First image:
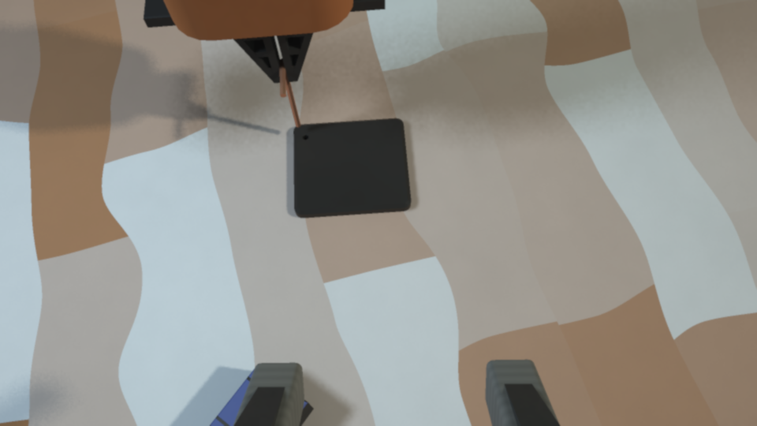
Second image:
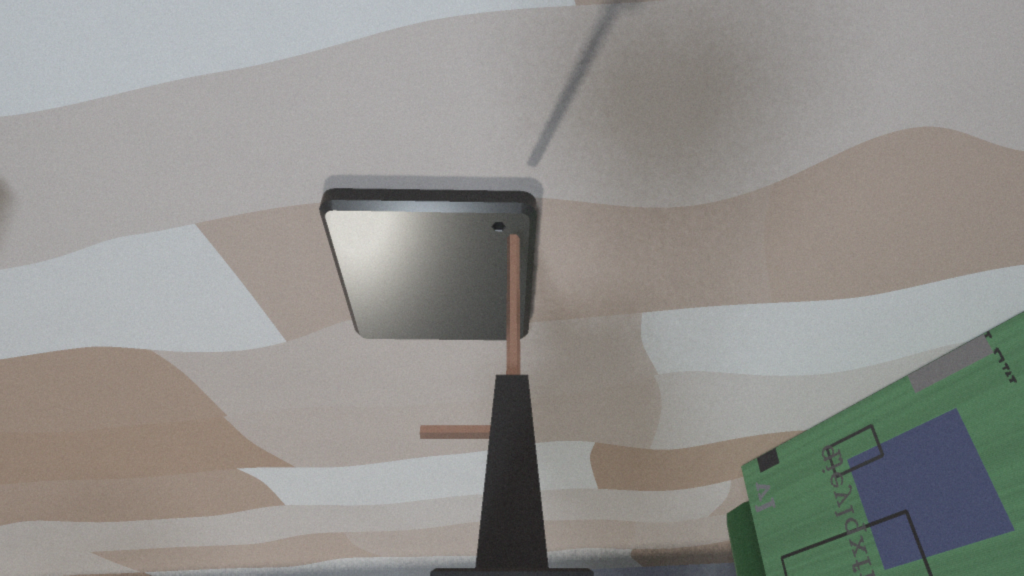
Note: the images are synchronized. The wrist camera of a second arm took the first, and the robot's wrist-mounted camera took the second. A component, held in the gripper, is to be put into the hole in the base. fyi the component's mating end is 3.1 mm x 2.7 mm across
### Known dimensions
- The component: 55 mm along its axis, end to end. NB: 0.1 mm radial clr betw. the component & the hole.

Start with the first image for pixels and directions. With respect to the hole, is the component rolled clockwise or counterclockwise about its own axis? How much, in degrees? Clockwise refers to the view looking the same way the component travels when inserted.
Hard to tell from this view: probably between 13° clockwise and 16° counterclockwise. I'd look again from closer, or from another side.
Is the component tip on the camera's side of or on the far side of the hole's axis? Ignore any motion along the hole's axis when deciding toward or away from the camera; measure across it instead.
Far side
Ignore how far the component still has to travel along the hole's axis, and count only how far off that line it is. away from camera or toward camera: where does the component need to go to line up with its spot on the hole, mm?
toward camera, 4.3 mm
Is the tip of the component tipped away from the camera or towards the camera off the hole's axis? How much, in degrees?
0°
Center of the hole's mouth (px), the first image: (305, 137)
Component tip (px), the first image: (298, 125)
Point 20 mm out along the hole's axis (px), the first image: (300, 117)
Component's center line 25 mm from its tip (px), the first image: (291, 98)
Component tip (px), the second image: (513, 237)
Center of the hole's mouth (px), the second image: (498, 226)
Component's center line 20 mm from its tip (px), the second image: (513, 299)
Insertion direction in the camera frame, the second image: [0.00, -0.78, 0.62]
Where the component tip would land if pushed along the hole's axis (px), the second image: (513, 218)
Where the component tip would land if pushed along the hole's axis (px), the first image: (300, 131)
